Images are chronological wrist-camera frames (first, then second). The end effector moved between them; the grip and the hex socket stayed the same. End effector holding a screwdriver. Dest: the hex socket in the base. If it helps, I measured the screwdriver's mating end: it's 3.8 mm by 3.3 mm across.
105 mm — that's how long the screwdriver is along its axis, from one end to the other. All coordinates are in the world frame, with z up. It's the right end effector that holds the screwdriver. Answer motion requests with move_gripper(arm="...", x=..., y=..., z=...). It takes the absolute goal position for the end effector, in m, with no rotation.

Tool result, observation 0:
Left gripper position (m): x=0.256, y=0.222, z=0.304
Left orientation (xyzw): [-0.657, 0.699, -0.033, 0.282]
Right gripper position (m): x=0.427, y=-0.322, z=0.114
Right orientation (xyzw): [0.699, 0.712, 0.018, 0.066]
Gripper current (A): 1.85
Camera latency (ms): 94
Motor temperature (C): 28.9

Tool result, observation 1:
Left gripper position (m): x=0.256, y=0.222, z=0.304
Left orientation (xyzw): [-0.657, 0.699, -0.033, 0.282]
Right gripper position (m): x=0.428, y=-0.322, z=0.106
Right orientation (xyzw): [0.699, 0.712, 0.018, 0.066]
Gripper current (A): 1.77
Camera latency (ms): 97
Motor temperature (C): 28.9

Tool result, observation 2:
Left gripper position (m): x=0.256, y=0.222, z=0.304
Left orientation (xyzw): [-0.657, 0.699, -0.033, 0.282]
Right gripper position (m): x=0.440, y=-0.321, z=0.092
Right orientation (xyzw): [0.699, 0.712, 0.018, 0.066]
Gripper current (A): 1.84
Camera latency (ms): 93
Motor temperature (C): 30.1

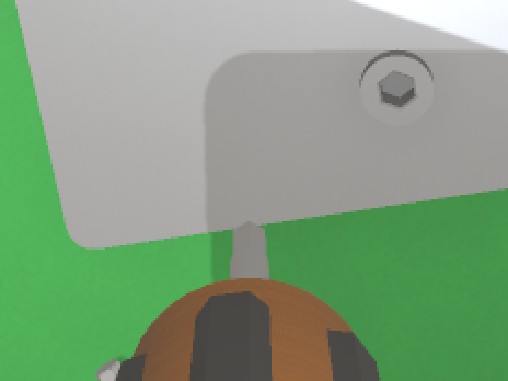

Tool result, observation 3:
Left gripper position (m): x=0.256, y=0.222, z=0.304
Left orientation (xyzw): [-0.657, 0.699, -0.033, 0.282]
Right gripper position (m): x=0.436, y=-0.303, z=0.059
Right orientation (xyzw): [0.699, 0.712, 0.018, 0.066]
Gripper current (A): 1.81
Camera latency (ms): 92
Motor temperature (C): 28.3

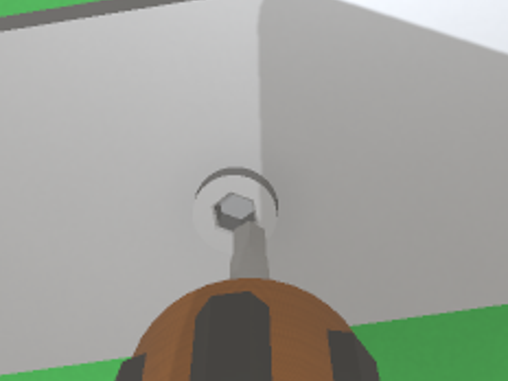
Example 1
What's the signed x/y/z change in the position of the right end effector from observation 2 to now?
x=-0.004, y=0.018, z=-0.033
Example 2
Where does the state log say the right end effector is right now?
x=0.436, y=-0.303, z=0.059
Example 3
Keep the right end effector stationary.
move_gripper(arm="right", x=0.436, y=-0.303, z=0.059)
